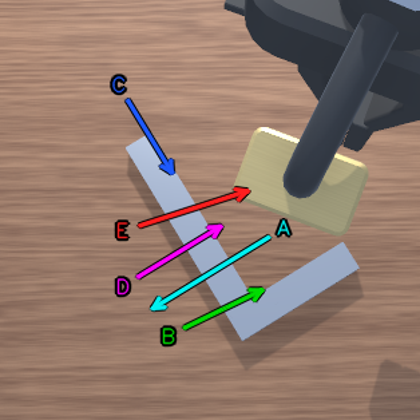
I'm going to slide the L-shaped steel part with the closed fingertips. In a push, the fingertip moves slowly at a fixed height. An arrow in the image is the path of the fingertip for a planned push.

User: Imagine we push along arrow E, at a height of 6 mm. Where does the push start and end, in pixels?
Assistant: From [139, 225] to [247, 191]

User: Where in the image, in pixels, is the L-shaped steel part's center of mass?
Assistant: [231, 251]

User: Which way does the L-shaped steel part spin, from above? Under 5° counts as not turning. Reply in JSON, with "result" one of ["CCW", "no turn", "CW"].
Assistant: {"result": "CW"}
